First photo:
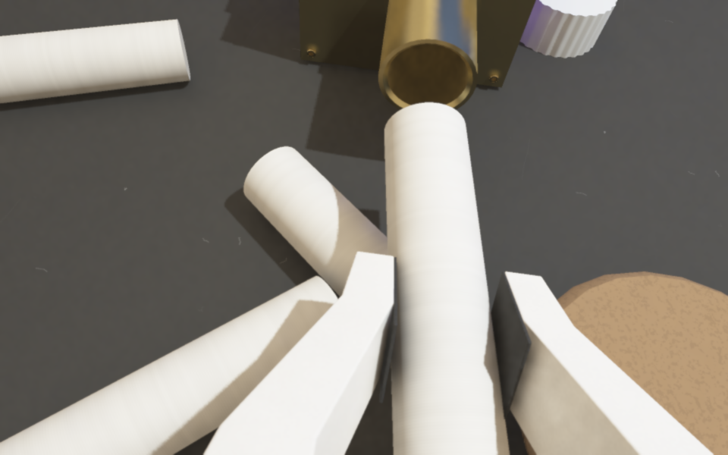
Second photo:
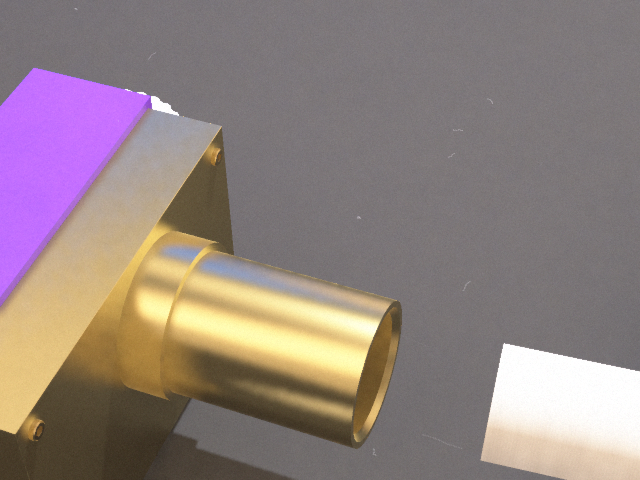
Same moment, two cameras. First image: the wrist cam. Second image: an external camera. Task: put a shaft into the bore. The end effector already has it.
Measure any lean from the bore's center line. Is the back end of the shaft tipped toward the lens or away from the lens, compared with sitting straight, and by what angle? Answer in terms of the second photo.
Away from the lens, 6°

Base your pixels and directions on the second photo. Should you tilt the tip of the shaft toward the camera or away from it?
away

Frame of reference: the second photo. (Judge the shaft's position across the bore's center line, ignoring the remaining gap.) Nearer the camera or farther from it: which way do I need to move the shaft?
Farther from it.

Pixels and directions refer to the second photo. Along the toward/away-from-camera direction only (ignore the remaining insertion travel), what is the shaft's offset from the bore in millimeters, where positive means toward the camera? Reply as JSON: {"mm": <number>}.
{"mm": 1.8}

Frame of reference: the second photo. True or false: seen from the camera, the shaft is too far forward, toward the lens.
True

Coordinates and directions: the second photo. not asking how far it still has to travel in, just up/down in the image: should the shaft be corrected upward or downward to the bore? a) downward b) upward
a

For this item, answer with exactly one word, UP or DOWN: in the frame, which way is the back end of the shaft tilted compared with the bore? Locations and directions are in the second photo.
UP
